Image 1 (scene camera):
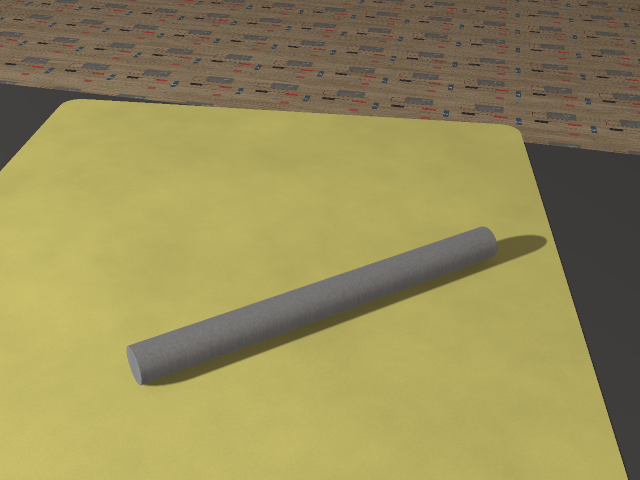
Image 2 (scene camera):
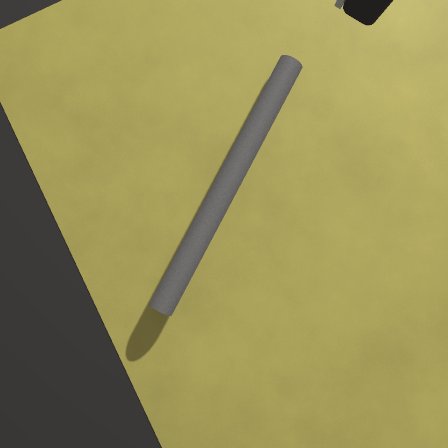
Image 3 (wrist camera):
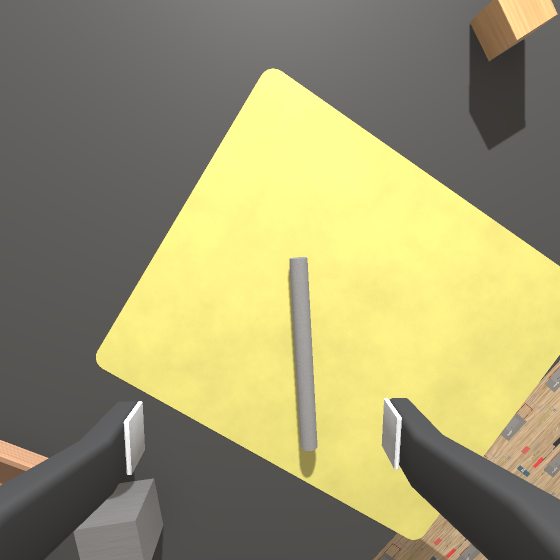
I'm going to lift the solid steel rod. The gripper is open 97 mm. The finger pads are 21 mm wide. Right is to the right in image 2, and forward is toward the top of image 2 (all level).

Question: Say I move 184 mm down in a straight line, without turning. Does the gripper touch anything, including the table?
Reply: No.
